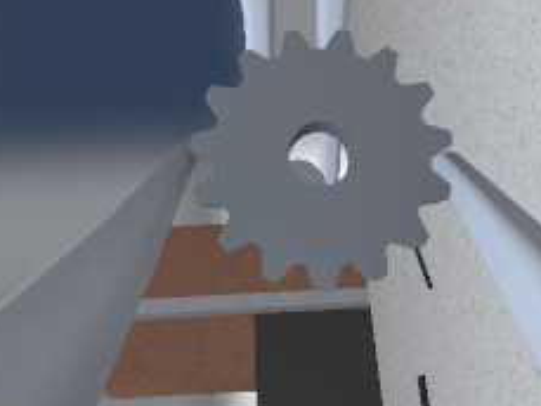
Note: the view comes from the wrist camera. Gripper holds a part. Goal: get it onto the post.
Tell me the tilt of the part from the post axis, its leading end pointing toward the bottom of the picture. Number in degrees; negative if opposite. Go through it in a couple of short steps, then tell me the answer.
Leading end at [318, 161]
10 mm back along its center line: [320, 155]
If it were straight, that would be at [320, 152]
The difference has a component of 2.8 px toward the bottom of the picture
At about 4.23 px/mm, that's 2.8 / 4.23 = 0.7 mm
Its tail end leans asin(0.7 / 10) = 4° that way, so its leading end points toward the top of the picture
So: -4
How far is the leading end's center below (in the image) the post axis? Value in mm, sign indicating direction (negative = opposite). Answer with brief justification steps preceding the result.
Leading end at [318, 161], post at [298, 187]
Gap along the axis ≈ 2.1 mm
Pushed straight on, it lands at [317, 163]
Its miss has a component of 24.1 px toward the top of the picture
Scale that way ≈ 3.99 px/mm
Offset = 24.1 / 3.99 = 6.0 mm
So: -6.0
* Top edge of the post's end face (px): [298, 159]
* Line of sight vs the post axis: 9°
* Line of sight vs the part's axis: 8°
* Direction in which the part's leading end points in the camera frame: [0.00, 0.25, 0.97]
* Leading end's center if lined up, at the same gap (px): [298, 186]
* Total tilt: 4°
